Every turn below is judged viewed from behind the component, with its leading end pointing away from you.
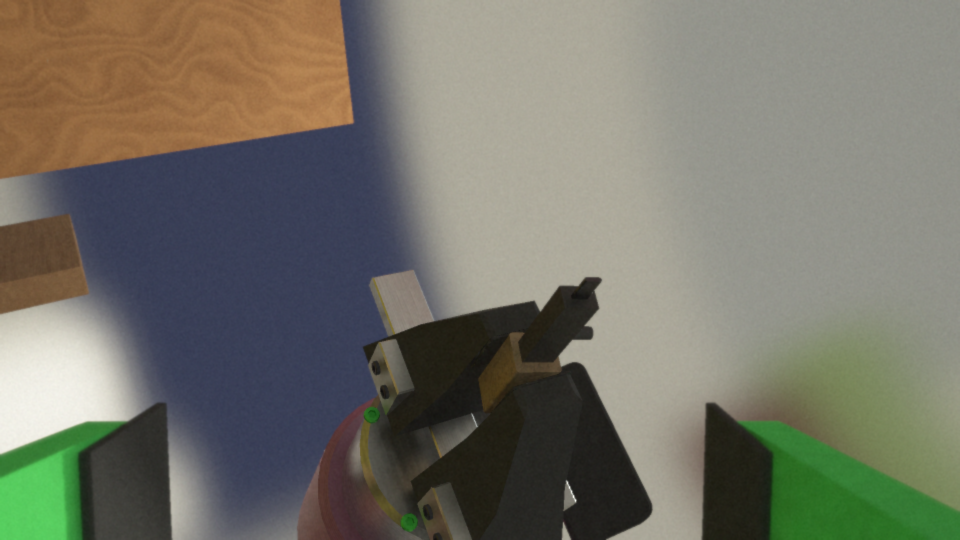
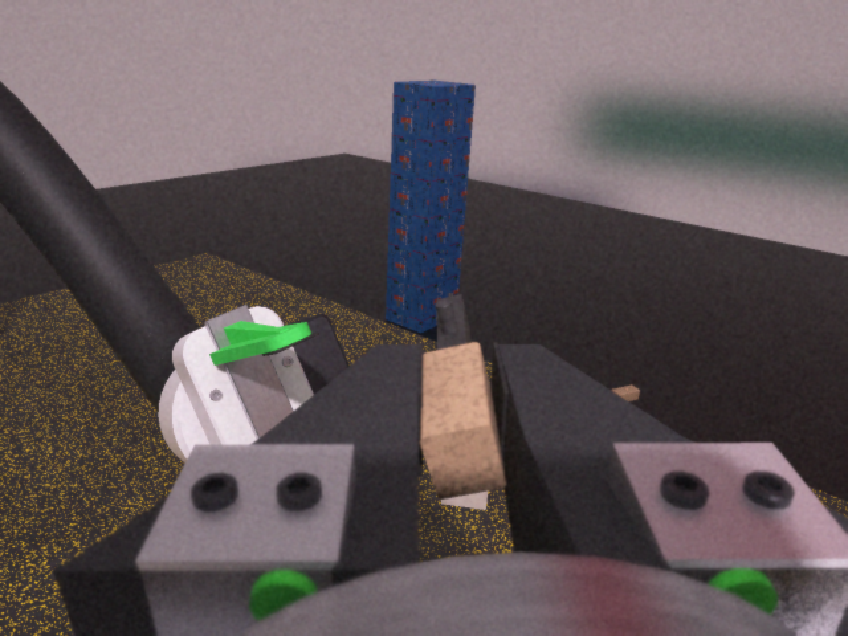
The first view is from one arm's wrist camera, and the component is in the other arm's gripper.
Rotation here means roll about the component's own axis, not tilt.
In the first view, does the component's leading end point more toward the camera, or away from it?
toward

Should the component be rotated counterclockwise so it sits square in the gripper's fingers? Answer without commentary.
no
